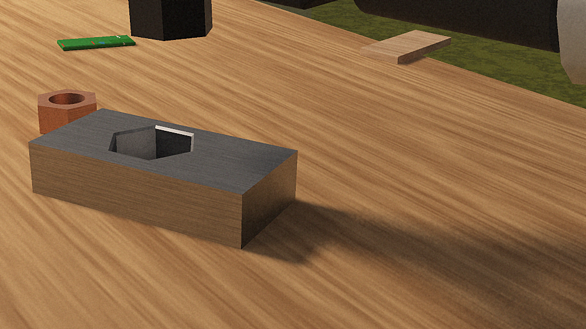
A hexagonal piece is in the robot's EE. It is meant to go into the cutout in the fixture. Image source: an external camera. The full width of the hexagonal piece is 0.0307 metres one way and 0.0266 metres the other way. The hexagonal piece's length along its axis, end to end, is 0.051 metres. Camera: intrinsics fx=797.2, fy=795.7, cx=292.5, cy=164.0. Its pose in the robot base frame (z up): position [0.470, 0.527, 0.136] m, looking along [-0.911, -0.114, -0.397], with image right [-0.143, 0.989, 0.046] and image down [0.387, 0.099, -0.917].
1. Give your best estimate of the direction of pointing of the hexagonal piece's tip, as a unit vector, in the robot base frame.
[0.02, 0.05, -1.00]
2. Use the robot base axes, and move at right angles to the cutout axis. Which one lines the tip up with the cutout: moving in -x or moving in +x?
+x
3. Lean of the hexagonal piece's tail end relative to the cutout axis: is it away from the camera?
yes
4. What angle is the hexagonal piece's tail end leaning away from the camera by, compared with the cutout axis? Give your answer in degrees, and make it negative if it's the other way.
+2
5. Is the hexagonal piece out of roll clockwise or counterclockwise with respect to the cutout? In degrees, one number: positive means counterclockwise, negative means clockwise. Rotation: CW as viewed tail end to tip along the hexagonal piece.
-9
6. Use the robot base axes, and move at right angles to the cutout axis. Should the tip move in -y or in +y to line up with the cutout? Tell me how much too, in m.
-y, 0.0077 m
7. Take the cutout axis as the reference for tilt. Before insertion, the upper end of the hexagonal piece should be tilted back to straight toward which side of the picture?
Right
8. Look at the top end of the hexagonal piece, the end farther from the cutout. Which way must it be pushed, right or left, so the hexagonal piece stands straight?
Right
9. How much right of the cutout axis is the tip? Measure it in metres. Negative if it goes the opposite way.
+0.0082
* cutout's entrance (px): (152, 141)
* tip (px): (172, 31)
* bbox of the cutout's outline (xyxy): [111, 127, 191, 158]
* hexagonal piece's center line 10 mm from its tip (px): (171, 3)
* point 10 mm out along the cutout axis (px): (151, 117)
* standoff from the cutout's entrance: 0.0427 m
